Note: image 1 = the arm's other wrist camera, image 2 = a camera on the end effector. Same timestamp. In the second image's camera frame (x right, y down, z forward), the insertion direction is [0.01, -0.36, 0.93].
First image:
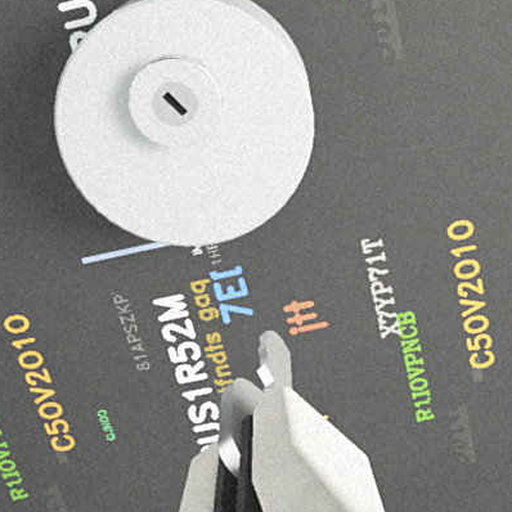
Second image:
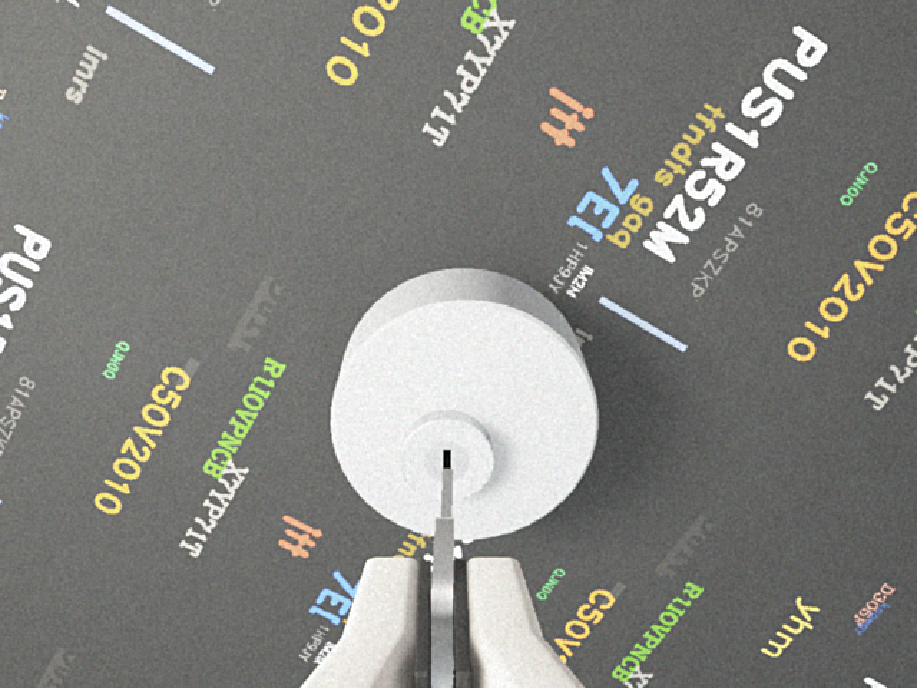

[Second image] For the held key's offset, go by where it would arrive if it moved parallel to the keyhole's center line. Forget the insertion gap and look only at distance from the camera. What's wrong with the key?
Too close to the camera.

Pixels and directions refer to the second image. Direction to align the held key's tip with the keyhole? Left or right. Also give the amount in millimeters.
0 mm

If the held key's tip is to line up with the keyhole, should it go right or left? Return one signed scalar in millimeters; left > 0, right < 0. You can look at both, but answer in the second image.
0

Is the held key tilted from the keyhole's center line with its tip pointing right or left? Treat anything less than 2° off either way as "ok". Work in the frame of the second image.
ok

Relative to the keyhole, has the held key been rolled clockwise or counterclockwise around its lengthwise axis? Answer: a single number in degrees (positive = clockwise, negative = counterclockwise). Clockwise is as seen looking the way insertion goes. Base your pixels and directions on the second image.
-0.4

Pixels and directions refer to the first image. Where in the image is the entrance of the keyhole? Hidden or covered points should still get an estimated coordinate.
[175, 104]

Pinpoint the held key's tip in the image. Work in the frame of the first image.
[273, 337]

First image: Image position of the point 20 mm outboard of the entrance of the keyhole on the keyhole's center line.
[166, 121]

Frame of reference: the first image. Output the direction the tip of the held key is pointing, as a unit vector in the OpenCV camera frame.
[-0.01, -0.34, 0.94]

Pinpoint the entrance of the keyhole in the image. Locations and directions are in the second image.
[446, 461]

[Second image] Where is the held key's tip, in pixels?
[448, 478]

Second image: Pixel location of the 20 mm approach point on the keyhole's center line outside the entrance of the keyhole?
[446, 496]

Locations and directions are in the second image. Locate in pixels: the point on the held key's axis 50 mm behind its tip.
[442, 651]

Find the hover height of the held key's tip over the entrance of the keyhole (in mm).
85 mm

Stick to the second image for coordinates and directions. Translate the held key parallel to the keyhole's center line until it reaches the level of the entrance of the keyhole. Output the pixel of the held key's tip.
[448, 326]

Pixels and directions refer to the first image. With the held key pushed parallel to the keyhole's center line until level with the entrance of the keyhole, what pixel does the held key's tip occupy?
[274, 201]

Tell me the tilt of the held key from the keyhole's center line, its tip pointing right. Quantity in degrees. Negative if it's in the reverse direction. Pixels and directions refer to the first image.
-0.4

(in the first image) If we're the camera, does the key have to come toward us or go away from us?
toward us
